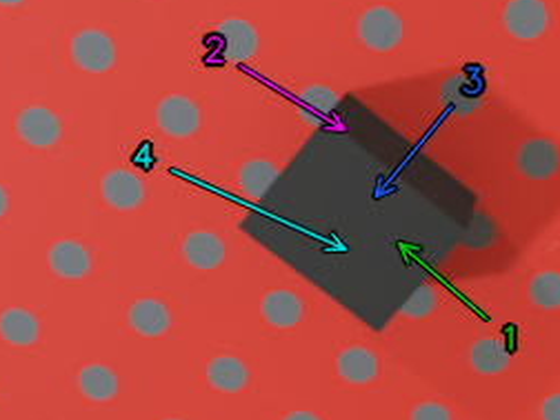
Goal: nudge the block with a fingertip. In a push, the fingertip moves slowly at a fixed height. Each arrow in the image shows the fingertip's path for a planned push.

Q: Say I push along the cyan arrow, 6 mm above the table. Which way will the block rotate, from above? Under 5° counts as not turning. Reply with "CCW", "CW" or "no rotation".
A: CCW

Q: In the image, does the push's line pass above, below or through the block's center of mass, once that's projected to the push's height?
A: Below it

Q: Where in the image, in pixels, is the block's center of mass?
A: [362, 210]

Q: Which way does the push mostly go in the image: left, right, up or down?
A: right

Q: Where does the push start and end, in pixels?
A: From [171, 170] to [344, 249]
